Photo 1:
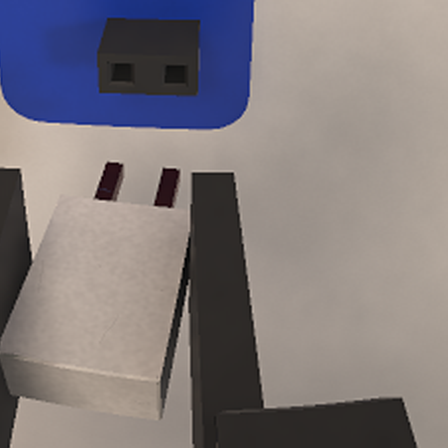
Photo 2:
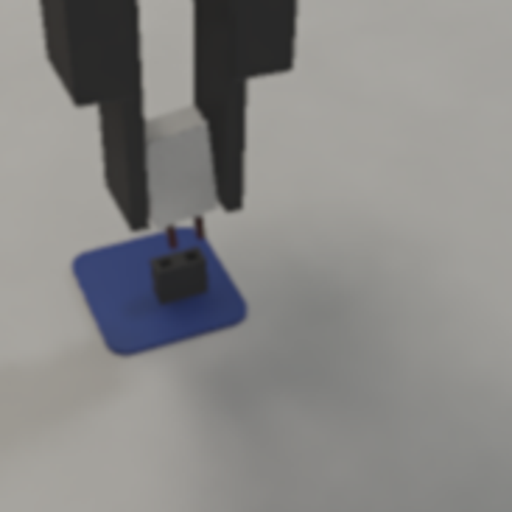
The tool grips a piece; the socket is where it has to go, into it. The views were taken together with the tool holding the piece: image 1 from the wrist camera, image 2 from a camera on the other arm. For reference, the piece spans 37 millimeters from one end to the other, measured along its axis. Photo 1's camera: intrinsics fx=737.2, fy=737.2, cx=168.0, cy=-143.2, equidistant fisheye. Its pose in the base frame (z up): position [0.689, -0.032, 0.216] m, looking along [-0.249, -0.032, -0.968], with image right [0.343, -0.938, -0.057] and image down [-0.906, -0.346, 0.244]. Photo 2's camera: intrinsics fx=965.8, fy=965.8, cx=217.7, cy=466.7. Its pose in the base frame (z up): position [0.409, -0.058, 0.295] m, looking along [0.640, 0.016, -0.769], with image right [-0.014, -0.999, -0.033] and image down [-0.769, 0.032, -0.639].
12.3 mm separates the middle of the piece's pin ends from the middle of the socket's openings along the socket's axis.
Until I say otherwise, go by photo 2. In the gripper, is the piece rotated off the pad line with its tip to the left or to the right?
Right
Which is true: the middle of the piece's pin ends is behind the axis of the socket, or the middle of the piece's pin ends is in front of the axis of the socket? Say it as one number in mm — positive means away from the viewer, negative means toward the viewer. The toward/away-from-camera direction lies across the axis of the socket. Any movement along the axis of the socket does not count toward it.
-8.4
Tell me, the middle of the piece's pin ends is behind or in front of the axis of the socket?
In front
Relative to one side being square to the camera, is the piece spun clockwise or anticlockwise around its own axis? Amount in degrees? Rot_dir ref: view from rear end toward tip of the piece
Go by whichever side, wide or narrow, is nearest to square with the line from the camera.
Hard to tell from this view: somewhere between 1° clockwise and 29° anticlockwise. A closer look or another angle would help.
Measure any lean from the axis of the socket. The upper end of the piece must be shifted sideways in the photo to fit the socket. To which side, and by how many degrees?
Right, 4°
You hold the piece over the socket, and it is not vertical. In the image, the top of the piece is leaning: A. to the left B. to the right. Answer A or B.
A
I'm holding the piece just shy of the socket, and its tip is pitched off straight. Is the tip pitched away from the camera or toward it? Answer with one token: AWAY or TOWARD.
AWAY
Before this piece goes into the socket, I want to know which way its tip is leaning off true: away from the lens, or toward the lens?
Away from the lens
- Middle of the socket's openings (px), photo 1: (147, 75)
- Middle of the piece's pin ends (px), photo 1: (143, 171)
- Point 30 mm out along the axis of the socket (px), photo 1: (126, 206)
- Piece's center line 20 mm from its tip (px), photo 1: (113, 276)
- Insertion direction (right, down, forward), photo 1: [0.06, -0.24, 0.97]
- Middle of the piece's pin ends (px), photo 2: (187, 241)
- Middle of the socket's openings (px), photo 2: (178, 259)
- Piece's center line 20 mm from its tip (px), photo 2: (176, 181)
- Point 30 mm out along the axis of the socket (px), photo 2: (170, 167)
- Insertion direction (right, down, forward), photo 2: [0.03, 0.64, 0.77]
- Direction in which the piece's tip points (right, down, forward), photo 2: [0.10, 0.57, 0.82]
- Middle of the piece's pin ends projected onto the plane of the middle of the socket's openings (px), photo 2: (189, 277)
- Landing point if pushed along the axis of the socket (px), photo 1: (150, 123)
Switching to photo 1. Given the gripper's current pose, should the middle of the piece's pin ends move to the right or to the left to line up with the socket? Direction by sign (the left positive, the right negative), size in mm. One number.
1.5
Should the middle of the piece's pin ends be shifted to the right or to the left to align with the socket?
Left
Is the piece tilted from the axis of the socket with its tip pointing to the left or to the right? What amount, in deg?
5° right
